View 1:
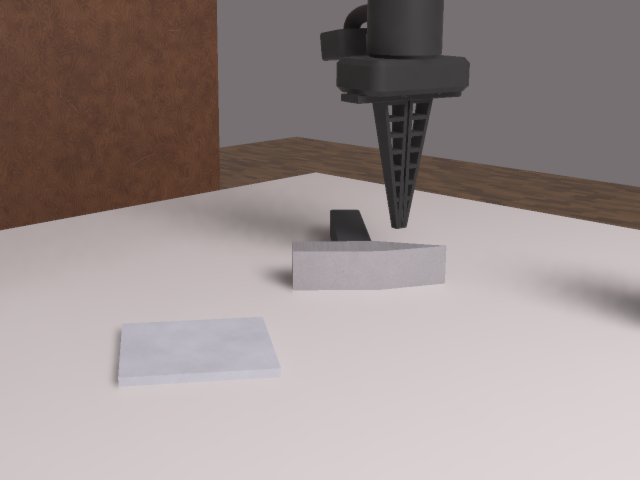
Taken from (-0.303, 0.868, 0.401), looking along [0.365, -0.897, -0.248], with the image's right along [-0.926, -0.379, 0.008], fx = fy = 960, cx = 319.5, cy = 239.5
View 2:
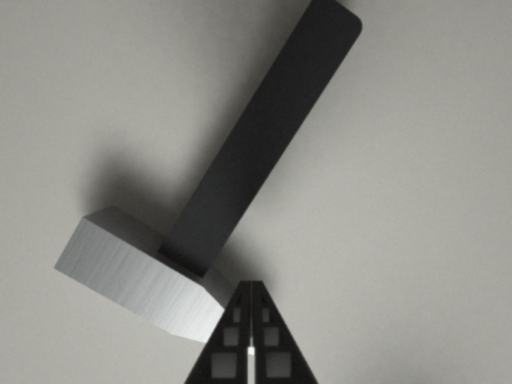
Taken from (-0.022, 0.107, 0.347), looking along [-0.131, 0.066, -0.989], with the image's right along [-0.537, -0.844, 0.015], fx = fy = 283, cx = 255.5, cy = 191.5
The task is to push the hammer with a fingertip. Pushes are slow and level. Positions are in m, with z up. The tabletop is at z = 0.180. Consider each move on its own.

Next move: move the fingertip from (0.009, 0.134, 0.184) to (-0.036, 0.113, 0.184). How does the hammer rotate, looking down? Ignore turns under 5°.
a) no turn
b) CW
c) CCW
b

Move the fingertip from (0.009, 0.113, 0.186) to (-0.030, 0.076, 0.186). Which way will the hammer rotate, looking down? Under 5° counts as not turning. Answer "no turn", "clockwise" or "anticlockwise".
clockwise

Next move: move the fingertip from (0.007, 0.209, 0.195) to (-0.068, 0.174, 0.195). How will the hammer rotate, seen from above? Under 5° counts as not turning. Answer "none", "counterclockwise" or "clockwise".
none

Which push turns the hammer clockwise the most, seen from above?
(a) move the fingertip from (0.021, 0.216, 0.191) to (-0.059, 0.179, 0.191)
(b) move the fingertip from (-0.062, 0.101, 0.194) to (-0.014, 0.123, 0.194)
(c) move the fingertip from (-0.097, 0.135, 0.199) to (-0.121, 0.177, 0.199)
(c)

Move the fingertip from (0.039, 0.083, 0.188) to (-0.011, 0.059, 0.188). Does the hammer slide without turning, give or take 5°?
No

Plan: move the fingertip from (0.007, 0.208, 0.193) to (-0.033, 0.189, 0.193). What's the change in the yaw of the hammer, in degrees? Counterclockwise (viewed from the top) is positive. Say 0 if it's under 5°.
0

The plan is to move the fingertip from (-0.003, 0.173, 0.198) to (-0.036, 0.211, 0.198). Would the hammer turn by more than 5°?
Yes

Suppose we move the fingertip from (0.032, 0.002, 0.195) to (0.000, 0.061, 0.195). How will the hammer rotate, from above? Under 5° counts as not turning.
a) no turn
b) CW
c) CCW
a
